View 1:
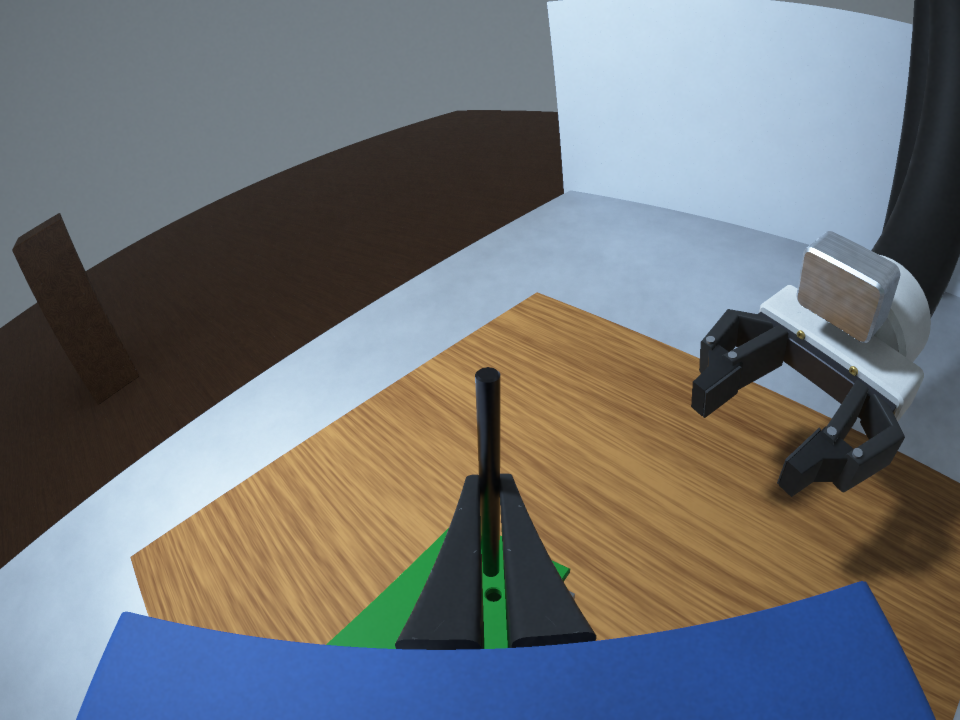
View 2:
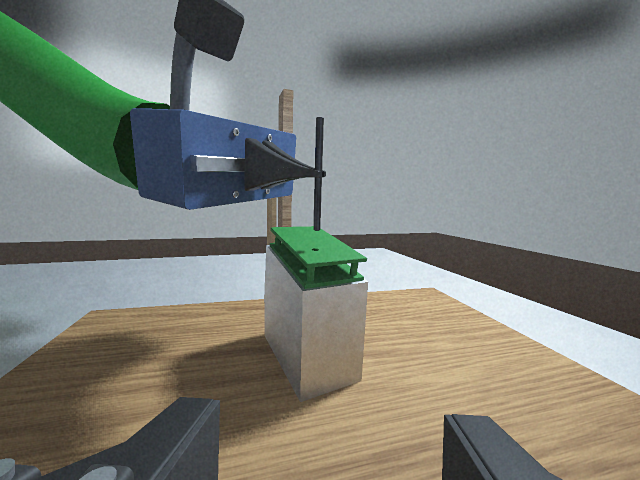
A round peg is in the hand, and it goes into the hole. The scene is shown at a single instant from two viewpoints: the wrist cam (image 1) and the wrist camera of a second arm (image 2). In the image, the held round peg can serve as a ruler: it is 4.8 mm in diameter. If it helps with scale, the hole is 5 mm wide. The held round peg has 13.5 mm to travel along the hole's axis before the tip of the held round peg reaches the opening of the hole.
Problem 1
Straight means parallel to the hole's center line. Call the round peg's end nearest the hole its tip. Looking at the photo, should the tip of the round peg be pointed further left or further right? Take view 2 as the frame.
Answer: It should be pointed further left.
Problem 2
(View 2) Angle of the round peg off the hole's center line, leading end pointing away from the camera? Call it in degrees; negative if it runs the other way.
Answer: -1
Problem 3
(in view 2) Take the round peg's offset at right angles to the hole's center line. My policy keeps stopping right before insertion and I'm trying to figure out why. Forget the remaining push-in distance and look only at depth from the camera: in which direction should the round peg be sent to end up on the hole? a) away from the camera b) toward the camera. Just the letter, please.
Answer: b
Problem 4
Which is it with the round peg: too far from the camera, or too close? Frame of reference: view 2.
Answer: Too far from the camera, 0.6 mm.
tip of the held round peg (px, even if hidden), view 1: (491, 570)
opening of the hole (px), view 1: (493, 594)
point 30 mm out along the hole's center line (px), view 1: (491, 533)
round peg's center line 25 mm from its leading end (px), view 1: (490, 518)
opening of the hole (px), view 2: (314, 249)
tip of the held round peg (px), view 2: (316, 230)
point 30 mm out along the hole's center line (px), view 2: (319, 206)
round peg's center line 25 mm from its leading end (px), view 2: (317, 192)
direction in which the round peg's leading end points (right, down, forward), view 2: [-0.03, 0.96, 0.29]
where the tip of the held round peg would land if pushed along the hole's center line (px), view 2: (314, 249)
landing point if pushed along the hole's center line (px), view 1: (492, 595)
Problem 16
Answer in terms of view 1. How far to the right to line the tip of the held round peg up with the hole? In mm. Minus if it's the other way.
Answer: 0.5
